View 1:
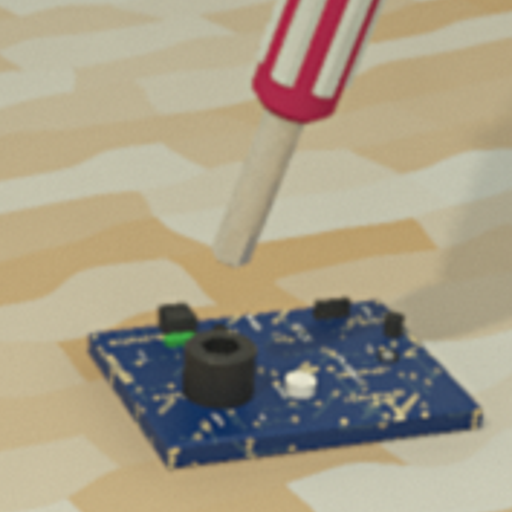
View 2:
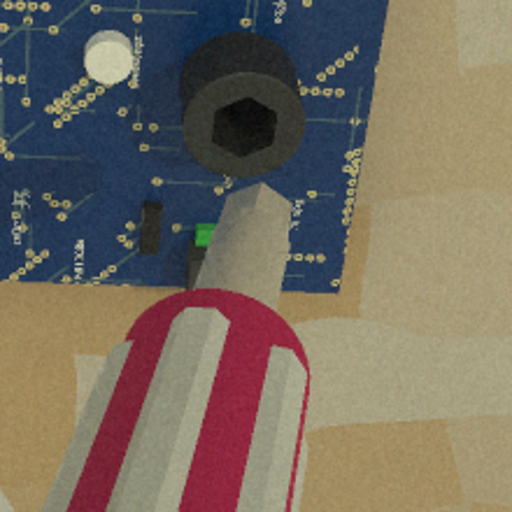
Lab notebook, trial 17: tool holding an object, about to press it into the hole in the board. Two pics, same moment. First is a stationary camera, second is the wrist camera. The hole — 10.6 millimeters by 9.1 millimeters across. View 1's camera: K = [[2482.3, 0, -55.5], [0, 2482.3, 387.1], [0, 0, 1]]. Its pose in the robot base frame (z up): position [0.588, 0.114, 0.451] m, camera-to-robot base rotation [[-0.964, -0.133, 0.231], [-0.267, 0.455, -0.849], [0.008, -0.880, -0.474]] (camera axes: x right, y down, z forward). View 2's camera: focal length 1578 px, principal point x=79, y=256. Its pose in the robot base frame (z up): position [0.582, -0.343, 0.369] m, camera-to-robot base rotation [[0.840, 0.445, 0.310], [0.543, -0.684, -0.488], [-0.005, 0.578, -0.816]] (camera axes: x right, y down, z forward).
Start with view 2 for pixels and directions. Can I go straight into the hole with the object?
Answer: No. Swing the object's tail end 9 degrees to the right and 13 degrees further from the camera, pivoting on its tip. Move the object 1.1 mm further from the camera. Then slide it straight in.
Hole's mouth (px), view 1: x=220, y=345
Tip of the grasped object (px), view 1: x=229, y=257
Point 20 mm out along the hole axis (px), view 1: x=225, y=272
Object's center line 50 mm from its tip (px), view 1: x=299, y=81
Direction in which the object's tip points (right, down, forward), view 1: [-0.26, 0.78, 0.56]
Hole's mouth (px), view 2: x=244, y=127
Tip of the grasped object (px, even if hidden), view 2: x=258, y=214
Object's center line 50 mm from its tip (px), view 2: x=208, y=393
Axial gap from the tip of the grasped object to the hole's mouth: 24.5 mm
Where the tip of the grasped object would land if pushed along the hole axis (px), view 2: x=243, y=121
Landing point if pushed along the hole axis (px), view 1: x=223, y=347
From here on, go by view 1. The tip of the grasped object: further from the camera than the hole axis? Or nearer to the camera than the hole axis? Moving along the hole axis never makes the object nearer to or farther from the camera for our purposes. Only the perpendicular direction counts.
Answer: Nearer
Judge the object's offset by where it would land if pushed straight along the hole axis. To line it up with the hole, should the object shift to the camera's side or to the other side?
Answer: the other side
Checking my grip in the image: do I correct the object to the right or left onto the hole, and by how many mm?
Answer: Left, 0.6 mm
